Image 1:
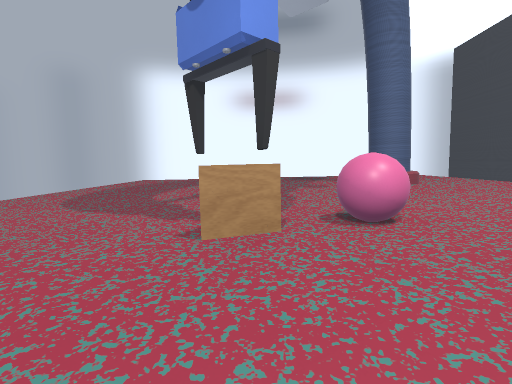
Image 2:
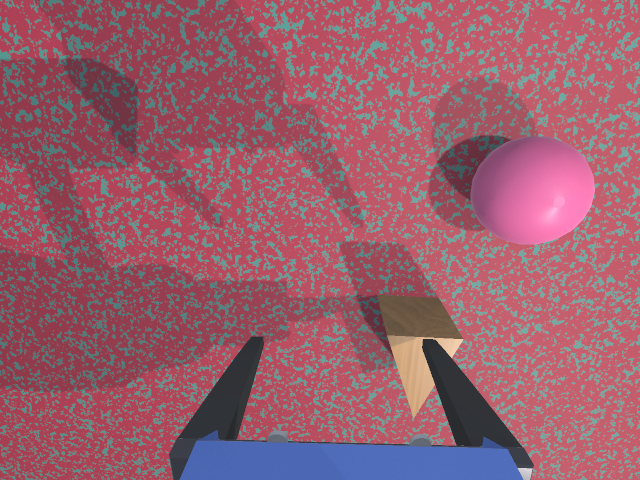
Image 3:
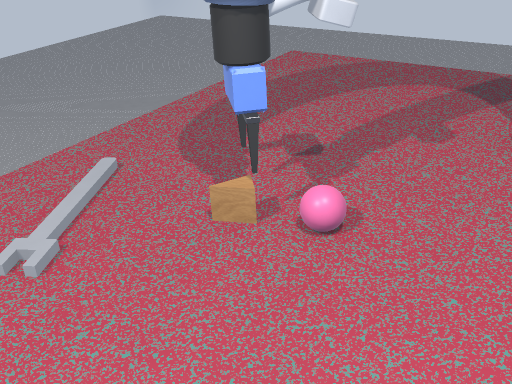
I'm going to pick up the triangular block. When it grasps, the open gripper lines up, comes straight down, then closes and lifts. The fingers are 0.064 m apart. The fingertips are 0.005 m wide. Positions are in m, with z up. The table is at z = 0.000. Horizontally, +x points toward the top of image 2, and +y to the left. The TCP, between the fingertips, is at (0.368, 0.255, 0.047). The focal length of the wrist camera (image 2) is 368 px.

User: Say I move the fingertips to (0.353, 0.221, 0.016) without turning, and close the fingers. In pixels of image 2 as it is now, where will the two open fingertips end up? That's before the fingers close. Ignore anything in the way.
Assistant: (343, 332) and (474, 335)

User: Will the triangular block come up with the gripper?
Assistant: Yes.
